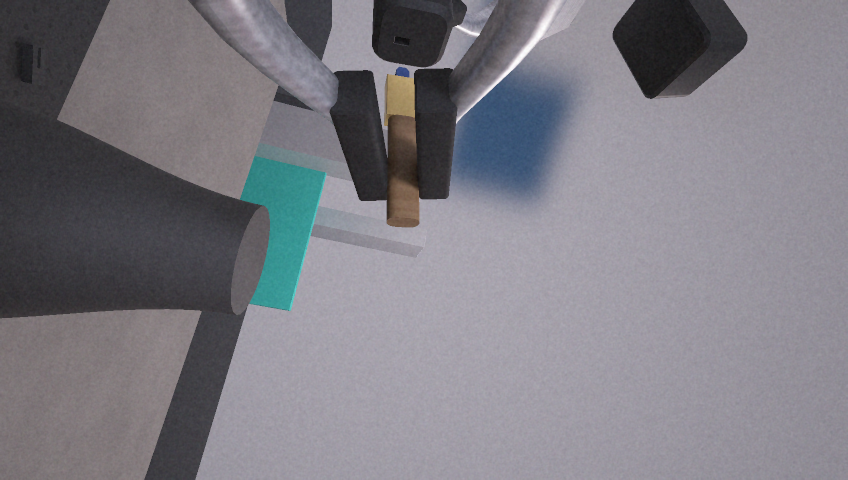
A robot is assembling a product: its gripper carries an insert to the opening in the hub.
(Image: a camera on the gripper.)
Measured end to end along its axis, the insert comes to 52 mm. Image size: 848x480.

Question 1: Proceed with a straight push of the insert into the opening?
Yes. It's lined up and straight, so guide it straight in.
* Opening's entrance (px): (401, 41)
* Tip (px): (402, 68)
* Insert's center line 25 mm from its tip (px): (402, 136)
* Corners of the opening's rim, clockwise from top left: (395, 36), (409, 39), (408, 45), (393, 43)
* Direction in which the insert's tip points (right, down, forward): [-0.03, -0.92, 0.39]
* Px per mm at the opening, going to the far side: 2.7
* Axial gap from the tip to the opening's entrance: 11.6 mm
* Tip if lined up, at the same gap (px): (401, 69)
